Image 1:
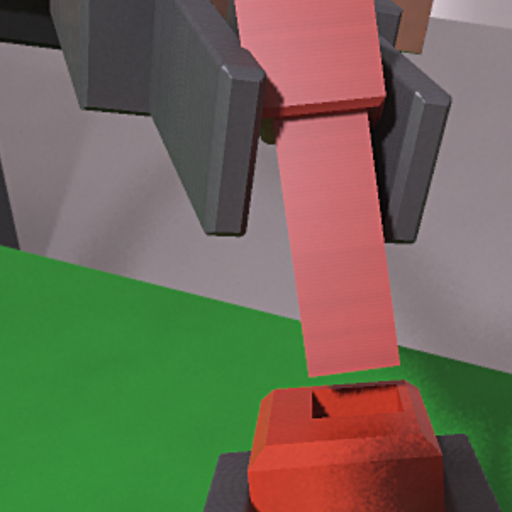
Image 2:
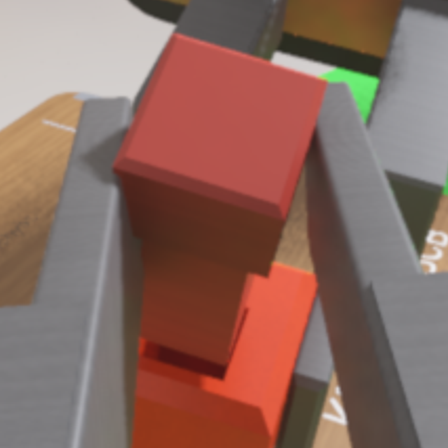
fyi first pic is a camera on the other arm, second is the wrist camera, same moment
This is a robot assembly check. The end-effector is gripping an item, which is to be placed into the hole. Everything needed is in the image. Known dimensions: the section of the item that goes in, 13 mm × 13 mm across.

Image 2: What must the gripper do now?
Swing the item's rear end 14 degrees away from the camera, pivoting on its tip. Then guide it straight in.
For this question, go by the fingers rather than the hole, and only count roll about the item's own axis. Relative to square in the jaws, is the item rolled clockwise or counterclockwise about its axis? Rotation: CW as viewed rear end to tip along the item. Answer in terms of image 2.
Clockwise
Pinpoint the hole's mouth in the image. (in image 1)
(356, 400)
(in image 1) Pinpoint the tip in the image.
(353, 369)
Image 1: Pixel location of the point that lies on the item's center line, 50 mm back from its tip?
(306, 22)
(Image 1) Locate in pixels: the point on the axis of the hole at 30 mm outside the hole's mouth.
(341, 196)
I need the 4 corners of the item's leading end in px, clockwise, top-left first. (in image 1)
(311, 373), (393, 362), (400, 365), (309, 377)
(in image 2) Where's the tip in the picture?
(196, 309)
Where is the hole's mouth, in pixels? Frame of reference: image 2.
(193, 330)
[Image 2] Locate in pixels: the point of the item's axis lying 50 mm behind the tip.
(224, 124)
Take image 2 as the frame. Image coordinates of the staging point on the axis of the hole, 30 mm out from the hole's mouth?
(212, 189)
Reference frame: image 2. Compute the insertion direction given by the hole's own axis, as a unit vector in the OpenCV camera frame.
[-0.13, 0.78, 0.61]
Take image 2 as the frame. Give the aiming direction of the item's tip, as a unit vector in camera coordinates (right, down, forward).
[-0.12, 0.60, 0.79]
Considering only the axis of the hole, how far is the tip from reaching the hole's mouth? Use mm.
4.9 mm
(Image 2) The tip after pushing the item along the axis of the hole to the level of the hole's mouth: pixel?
(193, 330)
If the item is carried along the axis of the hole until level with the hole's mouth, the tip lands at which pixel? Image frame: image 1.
(355, 400)
